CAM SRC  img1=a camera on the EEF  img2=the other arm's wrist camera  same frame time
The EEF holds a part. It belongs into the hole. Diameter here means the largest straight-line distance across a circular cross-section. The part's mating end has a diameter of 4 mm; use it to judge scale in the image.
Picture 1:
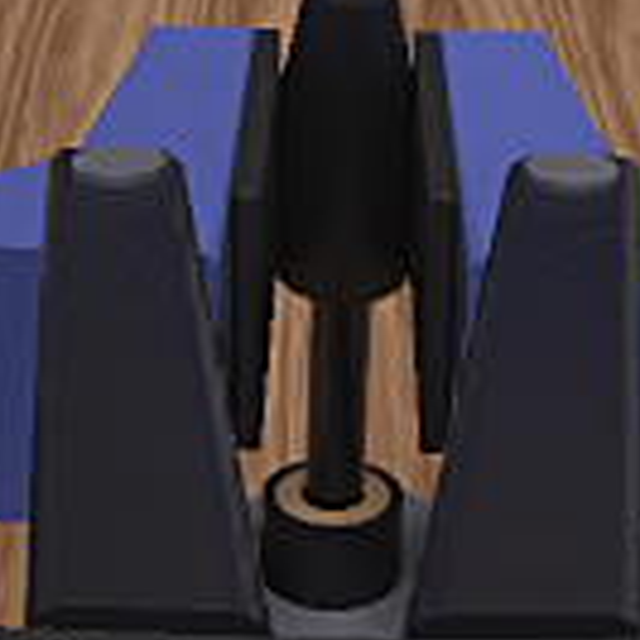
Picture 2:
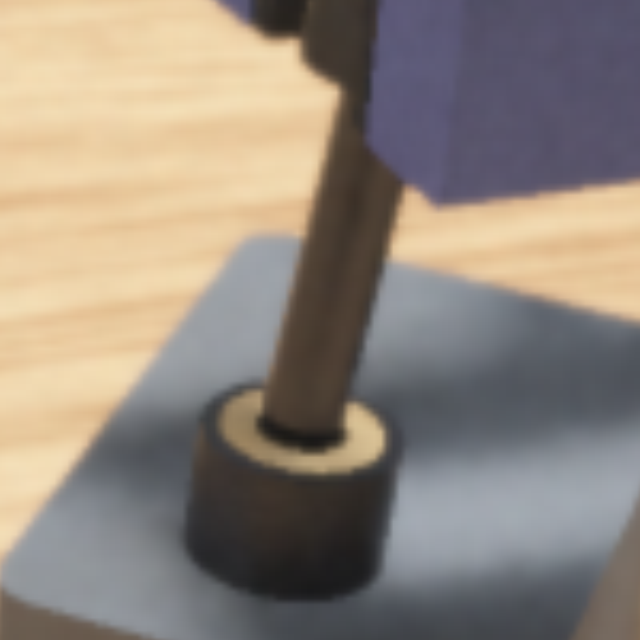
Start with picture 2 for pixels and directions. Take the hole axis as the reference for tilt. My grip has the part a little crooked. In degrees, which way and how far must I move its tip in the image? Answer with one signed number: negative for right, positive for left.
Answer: -4.5°
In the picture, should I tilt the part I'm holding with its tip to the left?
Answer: No
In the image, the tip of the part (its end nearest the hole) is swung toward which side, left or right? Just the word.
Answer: left
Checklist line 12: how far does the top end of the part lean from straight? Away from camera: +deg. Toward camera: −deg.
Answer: 3.3°
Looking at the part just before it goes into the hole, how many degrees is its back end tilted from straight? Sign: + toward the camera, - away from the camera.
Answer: -3.3°
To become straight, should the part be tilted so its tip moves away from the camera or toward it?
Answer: It should be tilted so its tip moves away from the camera.
